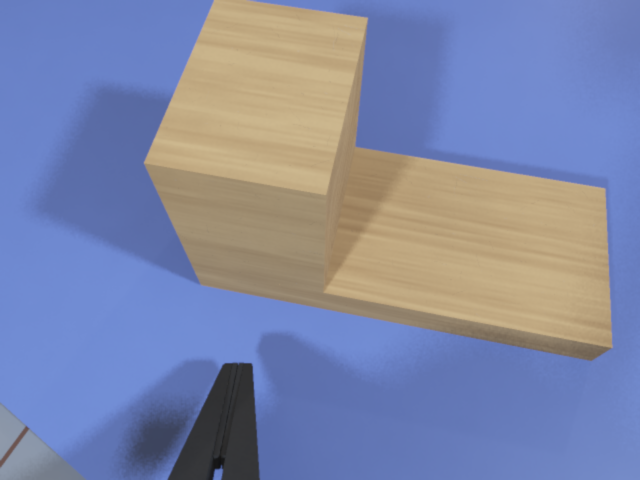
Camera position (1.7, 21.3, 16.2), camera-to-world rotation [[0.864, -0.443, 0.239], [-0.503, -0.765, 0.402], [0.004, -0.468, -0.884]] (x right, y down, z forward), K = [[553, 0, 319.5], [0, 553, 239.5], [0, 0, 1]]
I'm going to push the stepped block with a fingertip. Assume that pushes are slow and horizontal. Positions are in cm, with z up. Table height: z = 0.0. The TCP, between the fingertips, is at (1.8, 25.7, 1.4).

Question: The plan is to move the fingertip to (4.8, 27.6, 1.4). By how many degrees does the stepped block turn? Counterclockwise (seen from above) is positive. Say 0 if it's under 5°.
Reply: 0
